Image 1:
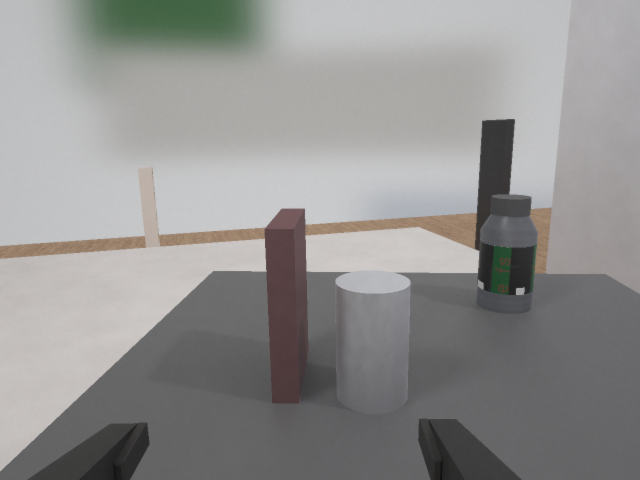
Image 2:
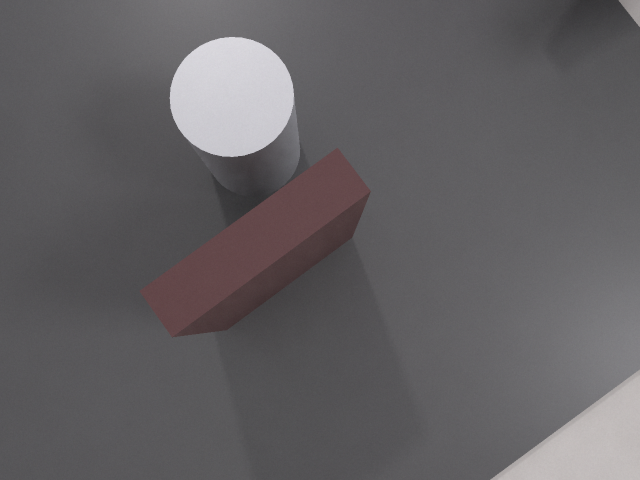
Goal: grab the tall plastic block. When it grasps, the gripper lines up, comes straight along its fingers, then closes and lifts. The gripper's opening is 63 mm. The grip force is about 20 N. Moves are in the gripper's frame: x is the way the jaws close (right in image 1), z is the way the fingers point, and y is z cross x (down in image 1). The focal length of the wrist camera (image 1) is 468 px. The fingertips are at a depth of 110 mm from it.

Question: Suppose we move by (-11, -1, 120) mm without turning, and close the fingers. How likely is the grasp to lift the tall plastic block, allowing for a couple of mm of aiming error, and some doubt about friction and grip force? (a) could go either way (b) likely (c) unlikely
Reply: a

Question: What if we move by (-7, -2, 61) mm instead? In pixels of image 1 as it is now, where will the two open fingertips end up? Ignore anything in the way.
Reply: (188, 322) and (363, 319)
